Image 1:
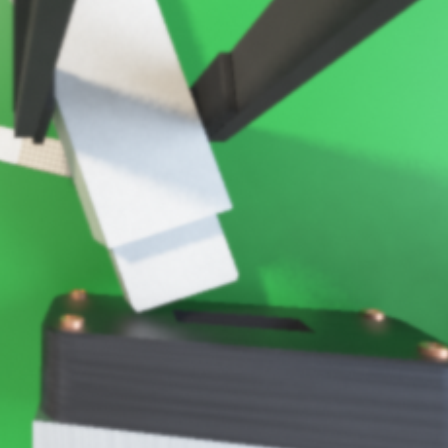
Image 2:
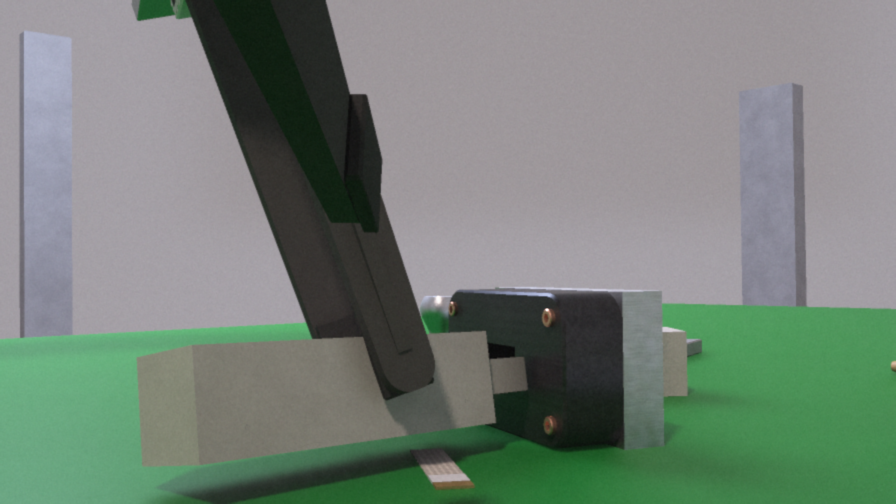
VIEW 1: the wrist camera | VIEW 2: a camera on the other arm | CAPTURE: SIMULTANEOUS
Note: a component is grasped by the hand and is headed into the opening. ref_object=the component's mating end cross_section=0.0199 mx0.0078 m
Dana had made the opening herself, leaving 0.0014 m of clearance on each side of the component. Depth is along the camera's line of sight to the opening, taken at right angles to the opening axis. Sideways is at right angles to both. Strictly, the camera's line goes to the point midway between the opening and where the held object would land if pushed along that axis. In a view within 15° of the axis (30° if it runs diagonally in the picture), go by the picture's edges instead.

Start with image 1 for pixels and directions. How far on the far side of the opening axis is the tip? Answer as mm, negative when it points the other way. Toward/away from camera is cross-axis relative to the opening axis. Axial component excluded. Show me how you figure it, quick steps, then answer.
Image 1: tip at (181, 292), opening at (239, 320)
Image 2: tip at (497, 376), opening at (495, 364)
Let g be the gap along the axis, d the offset away from image 1's camera, and s the offset to the right in image 1
s ≈ -10.1 mm
In image 1 it looks 4.0 mm out along the axis: 0.98 g + 0.21 d + 0.01 s = 4.0
In image 2 it looks 3.0 mm across the axis (down is positive): 0.97 d - 0.25 s = 3.0
Solving: g = 4.1 mm, d = 0.5 mm
Answer: +0.5

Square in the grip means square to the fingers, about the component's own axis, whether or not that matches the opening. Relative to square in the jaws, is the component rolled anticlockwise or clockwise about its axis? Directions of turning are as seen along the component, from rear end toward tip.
Clockwise

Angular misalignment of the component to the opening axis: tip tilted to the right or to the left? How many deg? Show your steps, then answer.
Tip at (181, 292)
50 mm back along its center line: (93, 47)
If it were straight, that would be at (186, 30)
The difference has a component of 90.3 px to the left
At about 5.34 px/mm, that's 90.3 / 5.34 = 16.9 mm
Its rear end leans asin(16.9 / 50) = 20° that way, so its tip points to the right
Answer: 20° right

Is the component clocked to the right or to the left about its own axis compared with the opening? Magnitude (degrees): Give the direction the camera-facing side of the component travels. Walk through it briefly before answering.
Across its tip, its midline runs from (133, 307) to (229, 277)
Matched to the opening, that would run from (132, 306) to (231, 278)
So it's rolled about 9° to the right
Answer: 9° right

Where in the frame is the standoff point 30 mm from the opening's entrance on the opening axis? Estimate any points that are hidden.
(241, 157)

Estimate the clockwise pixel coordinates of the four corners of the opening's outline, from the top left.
(171, 309), (298, 318), (316, 332), (177, 322)

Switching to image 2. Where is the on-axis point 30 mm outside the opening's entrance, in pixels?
(382, 370)

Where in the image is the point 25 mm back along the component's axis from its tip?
(419, 384)

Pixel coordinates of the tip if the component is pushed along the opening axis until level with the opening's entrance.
(512, 375)

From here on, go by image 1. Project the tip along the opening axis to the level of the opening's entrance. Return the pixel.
(181, 313)

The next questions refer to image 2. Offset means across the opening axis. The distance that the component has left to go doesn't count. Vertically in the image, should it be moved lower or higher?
Higher

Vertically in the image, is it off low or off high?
Low
